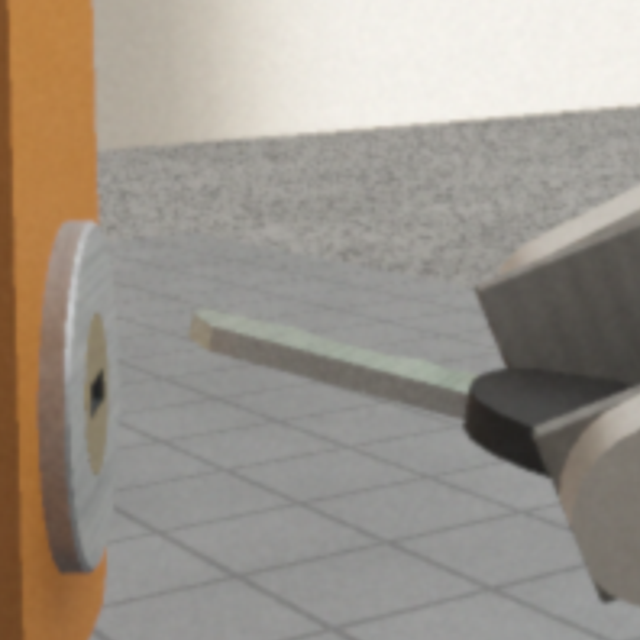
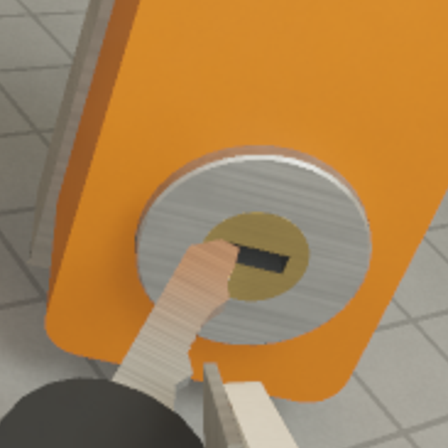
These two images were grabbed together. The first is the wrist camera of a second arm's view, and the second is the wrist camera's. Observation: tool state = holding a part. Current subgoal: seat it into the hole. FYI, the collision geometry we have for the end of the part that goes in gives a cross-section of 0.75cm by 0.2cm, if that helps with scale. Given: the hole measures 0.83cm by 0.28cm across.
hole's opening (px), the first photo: (96,392)
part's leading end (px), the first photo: (196,322)
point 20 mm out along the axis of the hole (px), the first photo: (331,386)
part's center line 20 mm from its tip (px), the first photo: (427,383)
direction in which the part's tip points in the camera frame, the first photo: [-0.91, -0.15, 0.38]
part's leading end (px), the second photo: (227,249)
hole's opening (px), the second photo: (254,257)
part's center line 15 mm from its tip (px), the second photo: (176,342)
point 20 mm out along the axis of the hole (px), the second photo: (266,370)
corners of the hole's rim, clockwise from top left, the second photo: (225,240), (290,256), (282,274), (218,259)
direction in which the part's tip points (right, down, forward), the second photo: [0.42, -0.70, 0.58]
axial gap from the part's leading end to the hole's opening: 9 mm
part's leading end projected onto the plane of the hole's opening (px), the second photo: (223,201)
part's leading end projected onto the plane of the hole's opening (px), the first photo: (83,326)

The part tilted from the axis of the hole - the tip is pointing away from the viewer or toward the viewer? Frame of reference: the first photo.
away

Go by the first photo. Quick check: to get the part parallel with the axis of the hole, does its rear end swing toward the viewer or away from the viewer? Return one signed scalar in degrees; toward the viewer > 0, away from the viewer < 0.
-18

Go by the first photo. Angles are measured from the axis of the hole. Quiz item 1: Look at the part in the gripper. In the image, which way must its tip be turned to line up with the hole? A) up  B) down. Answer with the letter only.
B

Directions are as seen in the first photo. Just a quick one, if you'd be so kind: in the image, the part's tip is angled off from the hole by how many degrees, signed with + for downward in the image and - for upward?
-15°

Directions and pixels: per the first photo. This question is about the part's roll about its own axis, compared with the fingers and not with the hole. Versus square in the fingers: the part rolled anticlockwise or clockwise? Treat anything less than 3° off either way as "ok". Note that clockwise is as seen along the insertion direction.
clockwise

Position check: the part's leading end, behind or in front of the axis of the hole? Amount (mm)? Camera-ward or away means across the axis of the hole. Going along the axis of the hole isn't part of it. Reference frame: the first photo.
7 mm in front

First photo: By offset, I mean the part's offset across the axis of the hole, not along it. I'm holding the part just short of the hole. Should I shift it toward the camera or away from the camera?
I should shift it away from the camera.

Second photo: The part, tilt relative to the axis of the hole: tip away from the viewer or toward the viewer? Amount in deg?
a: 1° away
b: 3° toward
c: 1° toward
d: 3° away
b

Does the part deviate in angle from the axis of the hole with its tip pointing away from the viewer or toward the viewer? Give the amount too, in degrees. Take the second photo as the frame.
3° toward

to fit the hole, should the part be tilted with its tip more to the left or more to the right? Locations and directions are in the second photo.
left

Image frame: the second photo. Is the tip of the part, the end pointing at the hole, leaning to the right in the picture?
Yes
